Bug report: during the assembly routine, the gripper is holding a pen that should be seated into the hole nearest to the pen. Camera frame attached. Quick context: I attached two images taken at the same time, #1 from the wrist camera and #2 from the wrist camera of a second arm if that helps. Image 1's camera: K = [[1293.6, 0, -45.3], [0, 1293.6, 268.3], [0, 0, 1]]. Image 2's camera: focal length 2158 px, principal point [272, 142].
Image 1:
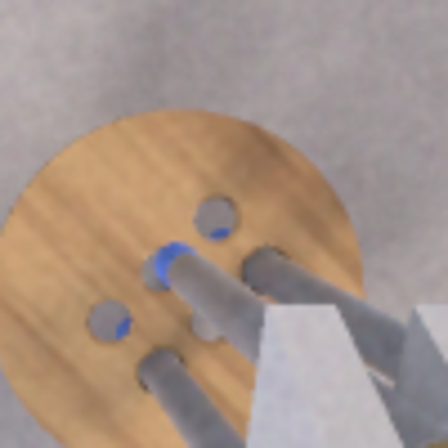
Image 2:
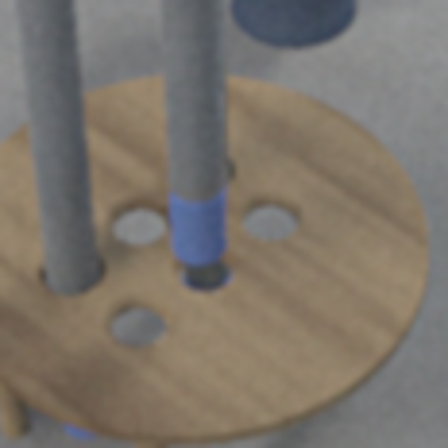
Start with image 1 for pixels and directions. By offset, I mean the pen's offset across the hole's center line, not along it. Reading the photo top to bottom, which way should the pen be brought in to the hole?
Toward the bottom

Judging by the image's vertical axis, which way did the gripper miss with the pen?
Up

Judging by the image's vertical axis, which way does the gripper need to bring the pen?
Down
